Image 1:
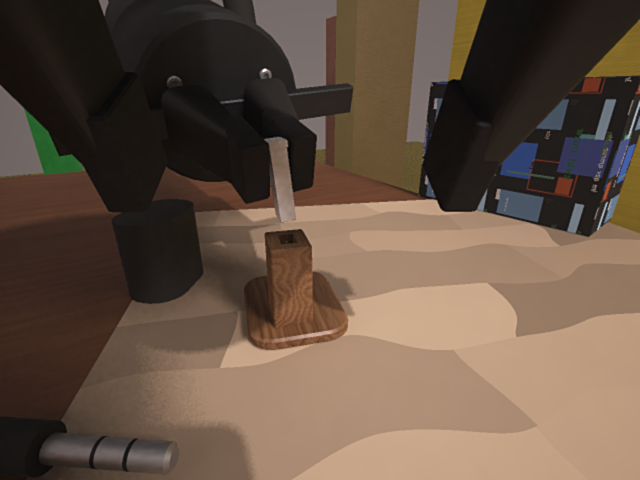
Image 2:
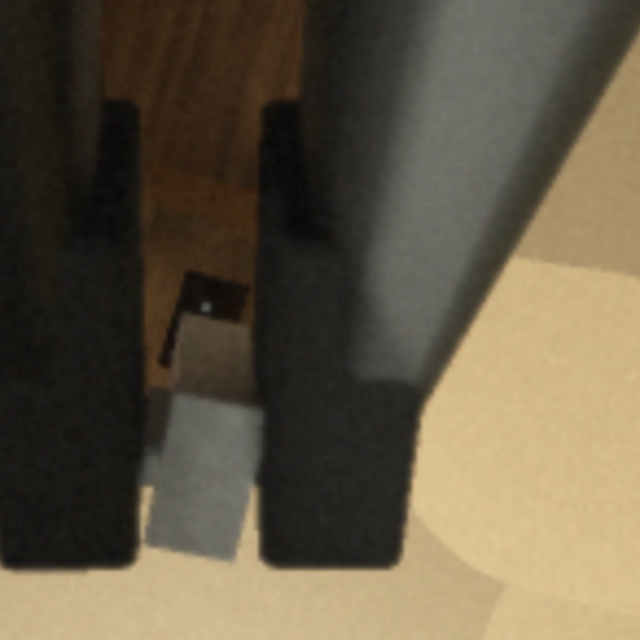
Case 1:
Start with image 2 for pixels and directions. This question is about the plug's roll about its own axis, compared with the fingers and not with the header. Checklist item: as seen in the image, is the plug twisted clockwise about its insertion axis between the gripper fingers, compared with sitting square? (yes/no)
Yes
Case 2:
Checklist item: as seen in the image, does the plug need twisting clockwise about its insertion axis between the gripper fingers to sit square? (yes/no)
No
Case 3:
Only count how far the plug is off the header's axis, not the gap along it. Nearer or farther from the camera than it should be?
farther
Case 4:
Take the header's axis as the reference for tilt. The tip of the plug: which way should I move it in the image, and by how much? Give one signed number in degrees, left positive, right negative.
4°
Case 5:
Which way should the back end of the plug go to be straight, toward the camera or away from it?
Away from the camera, by 3°.
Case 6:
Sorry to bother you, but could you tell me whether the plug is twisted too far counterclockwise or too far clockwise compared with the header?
Counterclockwise
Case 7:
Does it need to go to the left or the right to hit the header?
right
